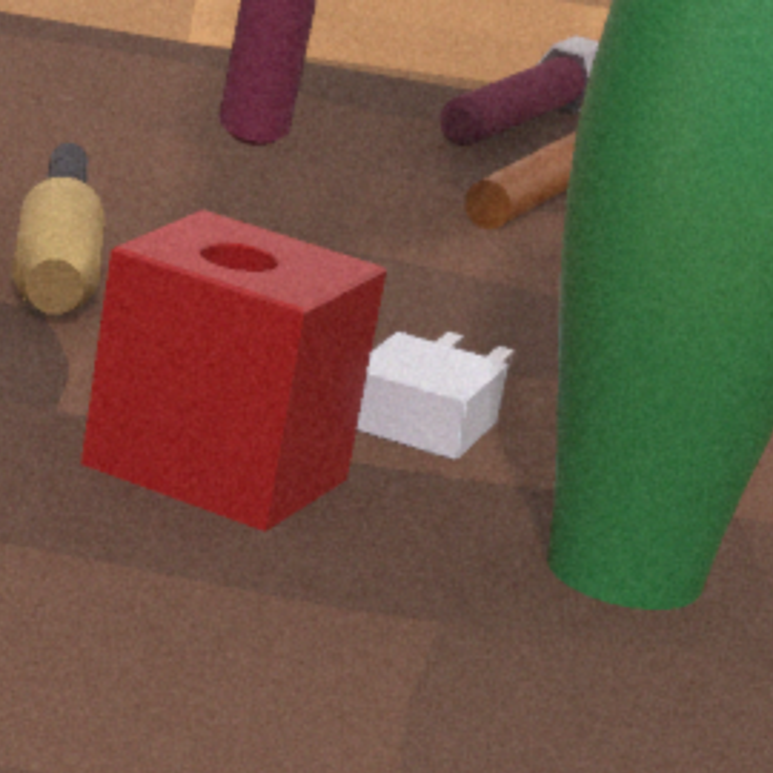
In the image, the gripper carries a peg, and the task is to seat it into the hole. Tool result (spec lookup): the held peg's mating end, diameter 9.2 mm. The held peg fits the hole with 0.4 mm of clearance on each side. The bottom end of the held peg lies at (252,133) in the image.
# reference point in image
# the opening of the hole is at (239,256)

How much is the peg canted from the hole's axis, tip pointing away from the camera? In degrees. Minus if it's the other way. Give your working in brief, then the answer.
If it were straight, the peg would be seen about 74° from end-on
It's seen about 61° from end-on
Its tail end leans 74 - 61 = 13° closer to the camera, so its tip points farther from the camera
Final answer: 13

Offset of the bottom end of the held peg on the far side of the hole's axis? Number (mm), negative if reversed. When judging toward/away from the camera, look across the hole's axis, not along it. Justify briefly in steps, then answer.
Tip at (252,133), hole at (239,256)
Gap along the axis ≈ 15.6 mm
Pushed straight in, it lands at (233,251)
Its miss has a component of 4.4 px farther from the camera
Scale that way ≈ 2.52 px/mm
Offset = 4.4 / 2.52 = 1.7 mm
Final answer: 1.7
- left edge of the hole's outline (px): (200,250)
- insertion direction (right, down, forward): [-0.14, 0.88, 0.46]
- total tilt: 13 degrees
